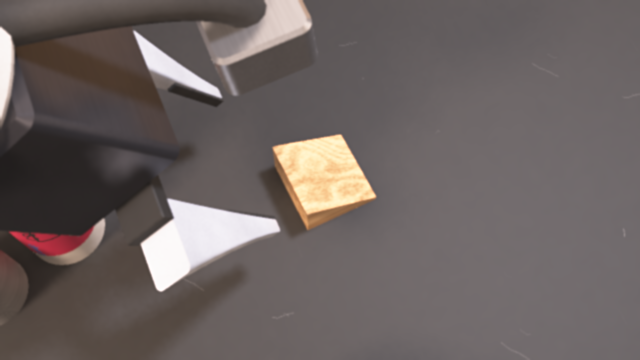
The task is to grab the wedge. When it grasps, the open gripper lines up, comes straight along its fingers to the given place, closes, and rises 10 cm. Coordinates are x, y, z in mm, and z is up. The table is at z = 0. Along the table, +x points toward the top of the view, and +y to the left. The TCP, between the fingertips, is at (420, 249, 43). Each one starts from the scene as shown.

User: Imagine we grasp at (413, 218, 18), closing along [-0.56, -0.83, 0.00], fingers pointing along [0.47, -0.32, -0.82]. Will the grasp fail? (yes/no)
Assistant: yes

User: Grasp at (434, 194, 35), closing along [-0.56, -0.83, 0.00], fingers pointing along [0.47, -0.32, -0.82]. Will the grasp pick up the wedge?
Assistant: No
